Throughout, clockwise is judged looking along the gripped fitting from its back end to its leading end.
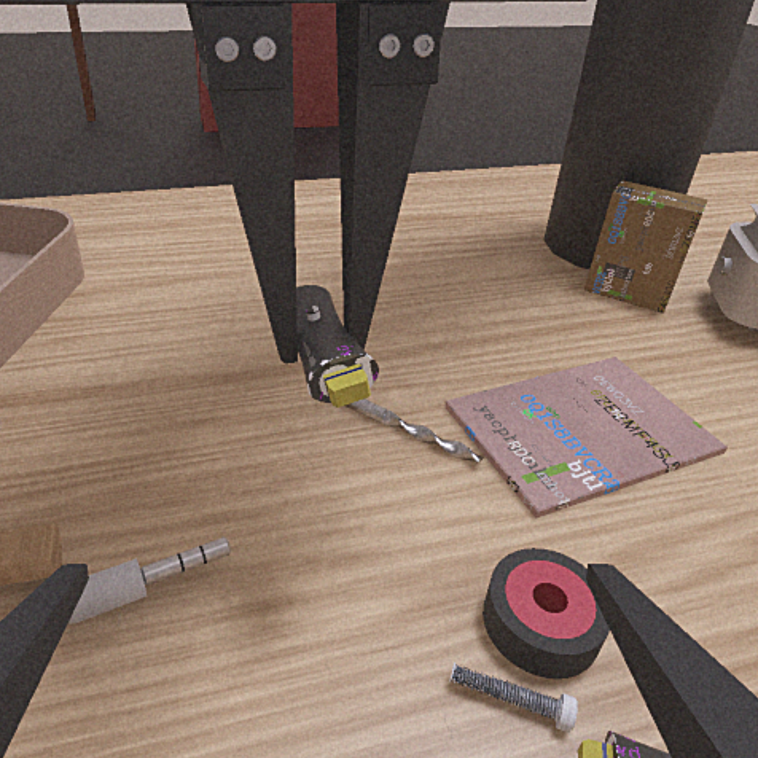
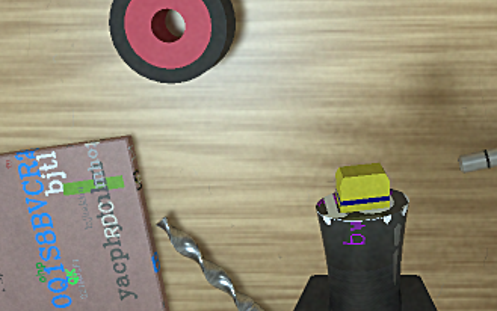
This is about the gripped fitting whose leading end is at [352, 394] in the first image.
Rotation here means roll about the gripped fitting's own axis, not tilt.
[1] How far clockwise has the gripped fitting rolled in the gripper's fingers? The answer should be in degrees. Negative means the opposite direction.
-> 11

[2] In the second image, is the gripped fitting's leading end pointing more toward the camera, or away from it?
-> Toward

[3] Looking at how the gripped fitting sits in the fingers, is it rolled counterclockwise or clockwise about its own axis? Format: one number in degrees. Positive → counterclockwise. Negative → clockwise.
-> -11
